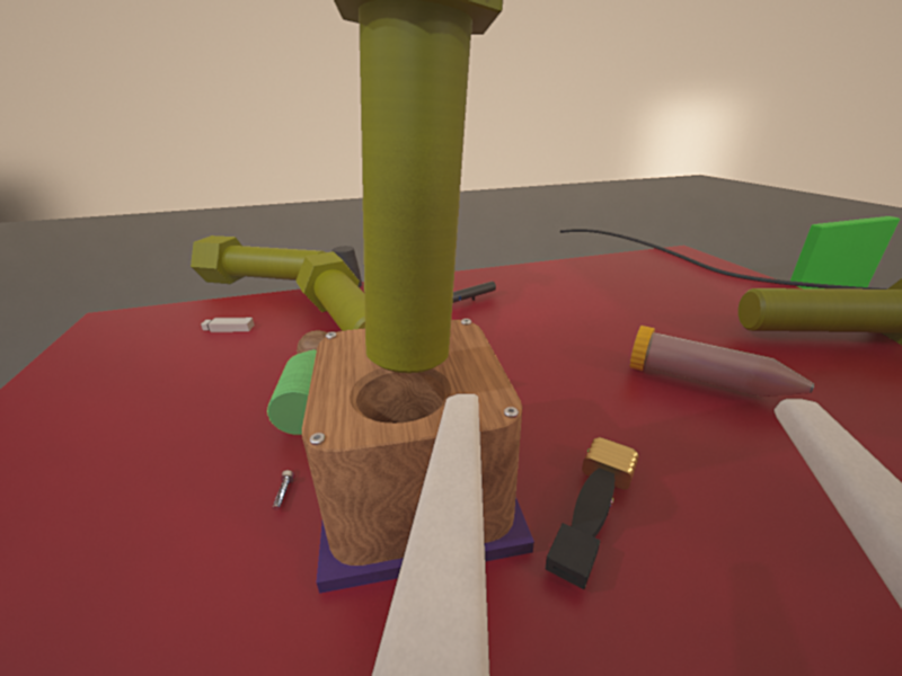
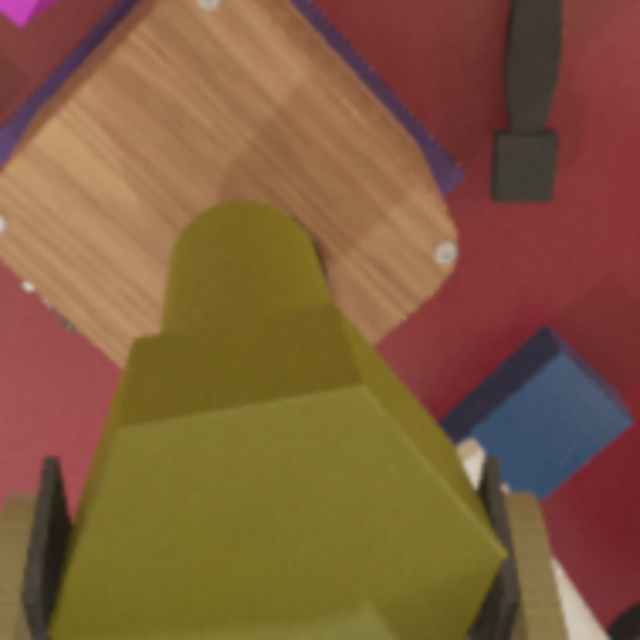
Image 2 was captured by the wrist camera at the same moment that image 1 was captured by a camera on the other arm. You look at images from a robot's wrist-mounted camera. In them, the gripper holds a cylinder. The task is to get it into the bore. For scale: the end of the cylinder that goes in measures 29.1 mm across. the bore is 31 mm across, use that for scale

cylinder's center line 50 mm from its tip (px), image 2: (251, 354)

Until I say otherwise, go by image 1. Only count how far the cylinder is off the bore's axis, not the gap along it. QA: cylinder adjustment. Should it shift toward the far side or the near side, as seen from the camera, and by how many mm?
Near side, 7.1 mm

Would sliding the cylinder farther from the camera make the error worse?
Yes
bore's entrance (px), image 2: (254, 292)
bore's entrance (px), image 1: (400, 390)
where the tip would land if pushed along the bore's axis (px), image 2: (243, 256)

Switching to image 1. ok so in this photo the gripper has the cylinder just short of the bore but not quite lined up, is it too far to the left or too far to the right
too far to the right
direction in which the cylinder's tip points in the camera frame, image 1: [-0.06, 0.91, 0.42]

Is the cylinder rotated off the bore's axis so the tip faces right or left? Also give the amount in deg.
left, 5°

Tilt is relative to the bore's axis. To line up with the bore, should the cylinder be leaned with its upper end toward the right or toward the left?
Its upper end should be leaned toward the left.
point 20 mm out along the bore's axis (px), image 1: (396, 340)
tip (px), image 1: (407, 355)
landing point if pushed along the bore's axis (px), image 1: (409, 378)
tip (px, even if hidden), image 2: (242, 273)
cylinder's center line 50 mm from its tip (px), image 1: (411, 209)

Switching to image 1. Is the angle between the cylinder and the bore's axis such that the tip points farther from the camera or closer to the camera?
closer

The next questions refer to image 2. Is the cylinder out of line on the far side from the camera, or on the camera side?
On the camera side, 7.6 mm.

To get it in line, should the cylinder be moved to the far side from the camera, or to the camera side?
To the far side from the camera, 7.6 mm.
